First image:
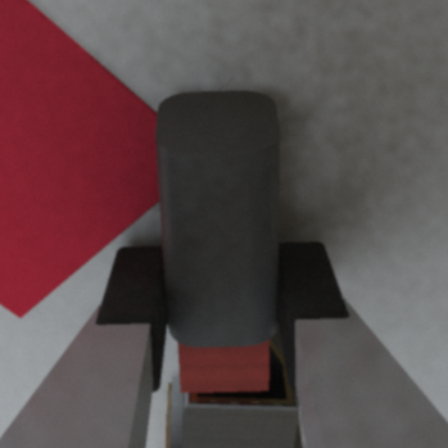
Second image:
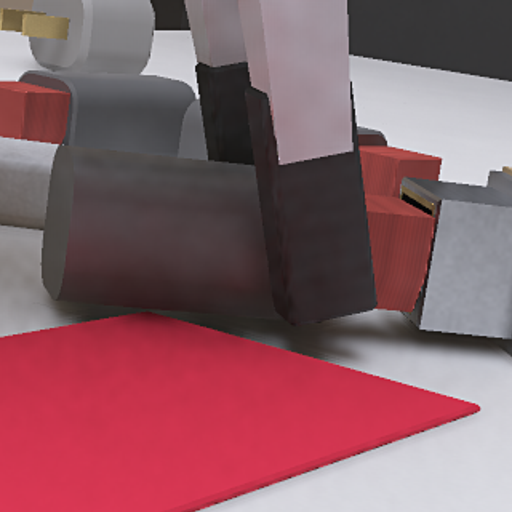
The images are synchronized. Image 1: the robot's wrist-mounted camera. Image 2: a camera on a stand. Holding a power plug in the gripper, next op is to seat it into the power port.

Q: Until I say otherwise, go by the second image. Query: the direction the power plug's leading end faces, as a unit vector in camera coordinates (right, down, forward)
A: [0.97, 0.07, 0.25]

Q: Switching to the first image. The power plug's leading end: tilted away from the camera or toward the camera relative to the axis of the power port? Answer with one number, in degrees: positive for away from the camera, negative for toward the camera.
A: 0.5

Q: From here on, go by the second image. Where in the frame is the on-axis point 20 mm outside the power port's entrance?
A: (257, 233)

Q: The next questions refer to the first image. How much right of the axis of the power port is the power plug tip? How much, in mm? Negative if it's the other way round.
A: -2.8

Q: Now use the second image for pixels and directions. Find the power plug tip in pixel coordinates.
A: (408, 255)

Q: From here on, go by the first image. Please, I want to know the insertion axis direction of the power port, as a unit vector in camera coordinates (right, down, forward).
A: [-0.07, 0.86, 0.51]

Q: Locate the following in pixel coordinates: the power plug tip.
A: (223, 364)

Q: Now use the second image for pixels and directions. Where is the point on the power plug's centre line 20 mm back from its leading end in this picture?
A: (258, 241)

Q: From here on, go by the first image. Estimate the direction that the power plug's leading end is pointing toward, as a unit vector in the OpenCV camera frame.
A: [0.02, 0.86, 0.51]

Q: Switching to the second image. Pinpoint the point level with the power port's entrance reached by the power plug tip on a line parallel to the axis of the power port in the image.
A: (414, 256)

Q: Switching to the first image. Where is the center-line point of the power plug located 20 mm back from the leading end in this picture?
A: (221, 267)

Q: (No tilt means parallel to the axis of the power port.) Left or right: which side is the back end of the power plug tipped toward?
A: Left

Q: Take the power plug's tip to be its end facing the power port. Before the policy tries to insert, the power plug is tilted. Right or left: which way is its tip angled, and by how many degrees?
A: Right, 5.0 degrees

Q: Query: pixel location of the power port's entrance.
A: (240, 369)

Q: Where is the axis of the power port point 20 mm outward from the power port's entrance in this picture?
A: (250, 272)

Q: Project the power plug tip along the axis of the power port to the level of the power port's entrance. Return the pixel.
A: (223, 367)

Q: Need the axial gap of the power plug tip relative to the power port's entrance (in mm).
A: 0.7

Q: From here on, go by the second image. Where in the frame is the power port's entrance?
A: (408, 250)

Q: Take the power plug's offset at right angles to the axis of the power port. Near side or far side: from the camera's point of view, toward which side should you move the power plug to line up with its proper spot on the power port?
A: Far side

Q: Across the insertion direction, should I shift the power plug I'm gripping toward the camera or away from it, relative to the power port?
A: I should shift it away from the camera.
